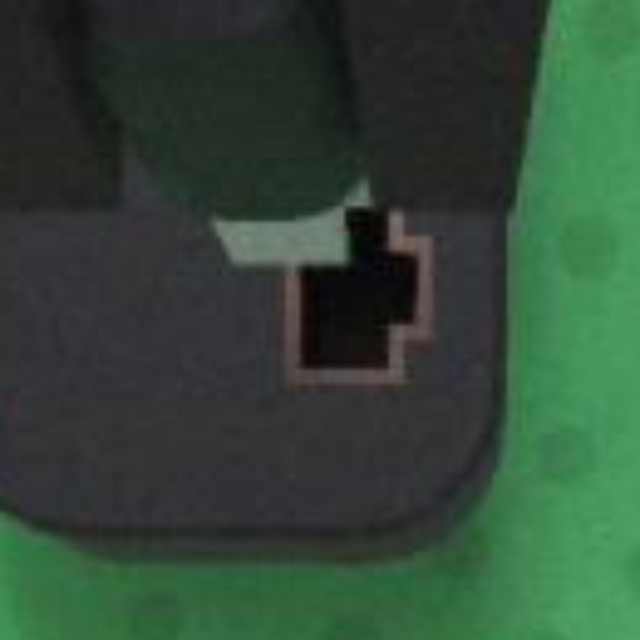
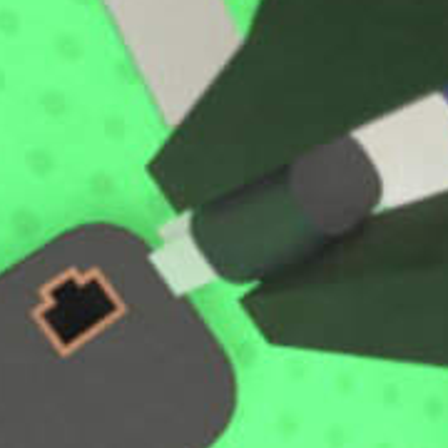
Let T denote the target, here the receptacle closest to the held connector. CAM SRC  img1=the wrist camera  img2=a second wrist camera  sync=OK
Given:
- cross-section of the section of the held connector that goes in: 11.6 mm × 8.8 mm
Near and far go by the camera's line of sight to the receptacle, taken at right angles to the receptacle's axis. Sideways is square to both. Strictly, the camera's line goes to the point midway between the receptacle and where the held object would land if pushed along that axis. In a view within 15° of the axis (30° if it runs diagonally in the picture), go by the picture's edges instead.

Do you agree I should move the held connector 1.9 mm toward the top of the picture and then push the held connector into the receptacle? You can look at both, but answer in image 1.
Yes. It's already straight, so go ahead.
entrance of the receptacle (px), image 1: (344, 288)
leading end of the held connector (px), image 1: (288, 157)
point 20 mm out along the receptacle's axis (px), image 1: (320, 219)
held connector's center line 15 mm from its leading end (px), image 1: (257, 70)
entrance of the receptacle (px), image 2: (80, 311)
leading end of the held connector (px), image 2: (192, 253)
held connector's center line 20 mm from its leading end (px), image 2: (261, 220)
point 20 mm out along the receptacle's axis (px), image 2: (124, 289)
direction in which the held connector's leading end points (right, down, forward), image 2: [-0.57, 0.16, 0.81]
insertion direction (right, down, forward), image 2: [-0.57, 0.16, 0.81]
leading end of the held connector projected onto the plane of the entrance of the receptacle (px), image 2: (88, 304)
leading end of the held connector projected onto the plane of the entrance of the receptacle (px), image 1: (345, 314)
